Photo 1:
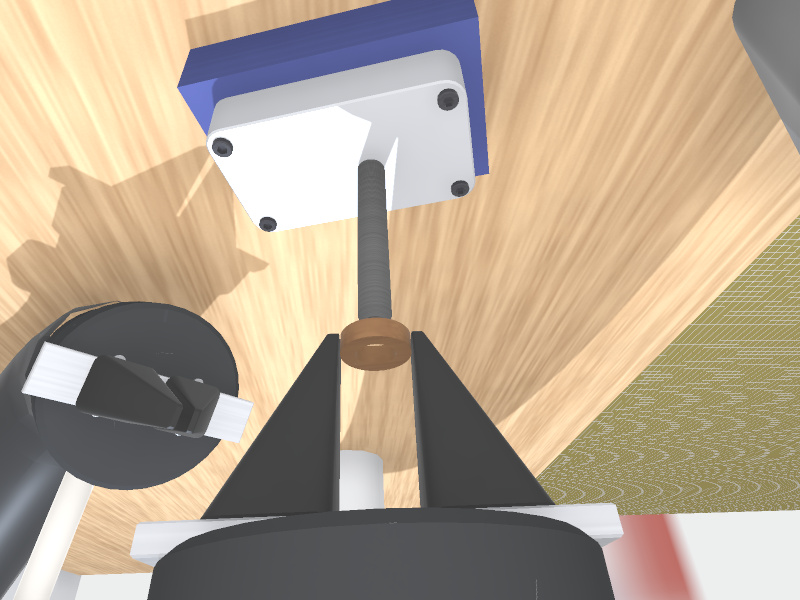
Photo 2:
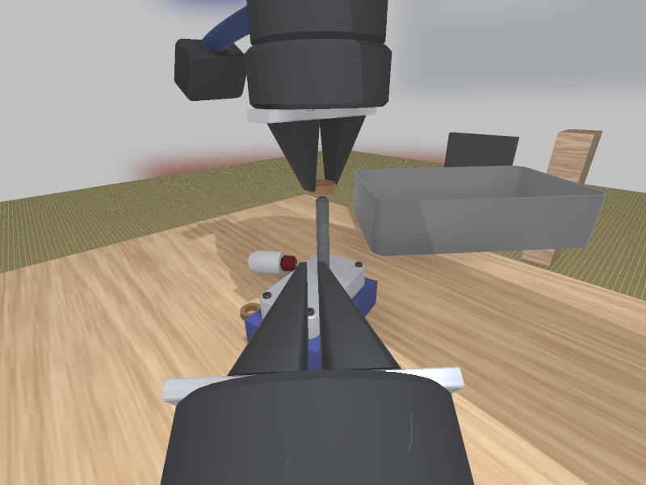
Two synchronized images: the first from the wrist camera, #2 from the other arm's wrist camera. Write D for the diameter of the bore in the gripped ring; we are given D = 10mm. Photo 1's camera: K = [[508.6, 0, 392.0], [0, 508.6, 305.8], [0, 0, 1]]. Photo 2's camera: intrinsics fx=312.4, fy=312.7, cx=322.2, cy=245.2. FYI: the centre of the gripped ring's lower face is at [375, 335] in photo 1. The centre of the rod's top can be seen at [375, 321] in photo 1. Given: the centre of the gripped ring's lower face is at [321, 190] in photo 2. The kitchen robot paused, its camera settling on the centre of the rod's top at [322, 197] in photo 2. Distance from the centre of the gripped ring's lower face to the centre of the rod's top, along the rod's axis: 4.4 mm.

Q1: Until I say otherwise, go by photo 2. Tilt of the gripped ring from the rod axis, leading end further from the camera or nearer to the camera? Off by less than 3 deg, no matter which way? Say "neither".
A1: neither
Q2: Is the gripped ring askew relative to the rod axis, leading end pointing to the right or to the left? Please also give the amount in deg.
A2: 0 deg
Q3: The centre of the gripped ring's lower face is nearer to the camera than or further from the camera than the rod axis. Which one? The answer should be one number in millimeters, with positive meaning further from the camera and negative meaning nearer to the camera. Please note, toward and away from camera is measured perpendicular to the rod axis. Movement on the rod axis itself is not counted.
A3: 0.2
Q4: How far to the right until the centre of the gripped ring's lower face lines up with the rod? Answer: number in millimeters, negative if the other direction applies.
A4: 0.2
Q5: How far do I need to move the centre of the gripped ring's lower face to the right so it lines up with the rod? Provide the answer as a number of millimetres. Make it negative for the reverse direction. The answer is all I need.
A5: 0.2
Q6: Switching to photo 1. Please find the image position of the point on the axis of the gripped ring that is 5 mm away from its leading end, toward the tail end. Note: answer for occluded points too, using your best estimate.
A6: [375, 353]
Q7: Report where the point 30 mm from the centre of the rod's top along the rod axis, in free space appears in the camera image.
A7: [378, 435]
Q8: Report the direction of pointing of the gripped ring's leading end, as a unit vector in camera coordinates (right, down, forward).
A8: [-0.04, -0.82, 0.56]
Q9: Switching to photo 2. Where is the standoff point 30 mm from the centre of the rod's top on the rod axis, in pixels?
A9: [321, 150]
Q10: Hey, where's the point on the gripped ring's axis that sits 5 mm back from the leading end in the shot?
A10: [321, 183]
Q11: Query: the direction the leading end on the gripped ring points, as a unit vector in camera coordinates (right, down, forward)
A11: [0.01, 0.90, 0.44]
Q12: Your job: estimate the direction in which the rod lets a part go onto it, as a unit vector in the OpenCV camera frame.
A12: [0.01, 0.90, 0.43]
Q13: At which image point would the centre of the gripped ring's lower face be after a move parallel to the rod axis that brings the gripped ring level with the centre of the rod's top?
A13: [322, 197]
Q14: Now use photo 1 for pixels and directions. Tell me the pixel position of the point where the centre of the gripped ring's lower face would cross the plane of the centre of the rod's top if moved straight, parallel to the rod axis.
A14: [374, 321]
